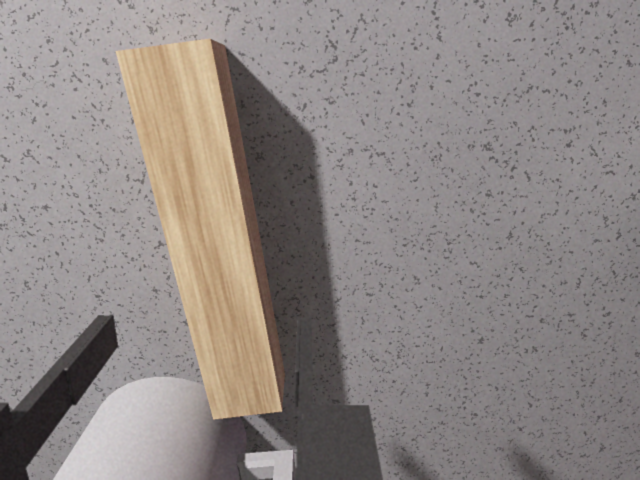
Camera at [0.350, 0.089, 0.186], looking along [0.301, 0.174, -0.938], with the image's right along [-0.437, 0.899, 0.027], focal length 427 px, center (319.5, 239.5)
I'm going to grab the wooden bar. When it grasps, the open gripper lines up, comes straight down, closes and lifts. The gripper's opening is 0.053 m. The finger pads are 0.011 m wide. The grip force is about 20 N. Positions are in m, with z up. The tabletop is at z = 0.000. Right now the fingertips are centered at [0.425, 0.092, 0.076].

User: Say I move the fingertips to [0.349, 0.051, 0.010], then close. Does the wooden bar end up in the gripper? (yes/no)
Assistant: no
